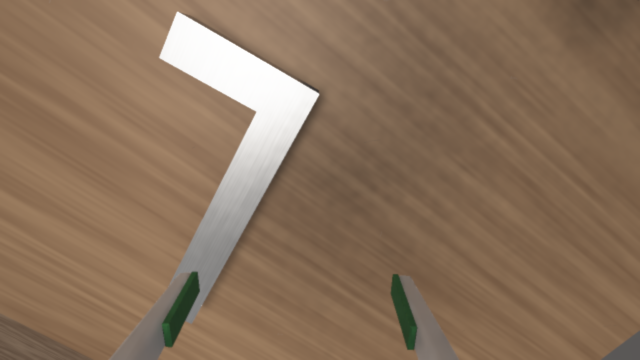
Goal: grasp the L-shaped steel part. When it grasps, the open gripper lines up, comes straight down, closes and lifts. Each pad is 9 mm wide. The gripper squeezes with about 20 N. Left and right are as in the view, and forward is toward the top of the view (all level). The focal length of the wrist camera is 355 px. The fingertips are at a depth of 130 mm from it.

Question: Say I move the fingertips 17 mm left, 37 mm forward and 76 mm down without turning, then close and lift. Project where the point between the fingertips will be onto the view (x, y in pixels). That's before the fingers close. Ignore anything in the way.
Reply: [271, 135]

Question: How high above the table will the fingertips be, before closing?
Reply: 7 mm

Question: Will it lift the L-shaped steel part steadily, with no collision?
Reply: No
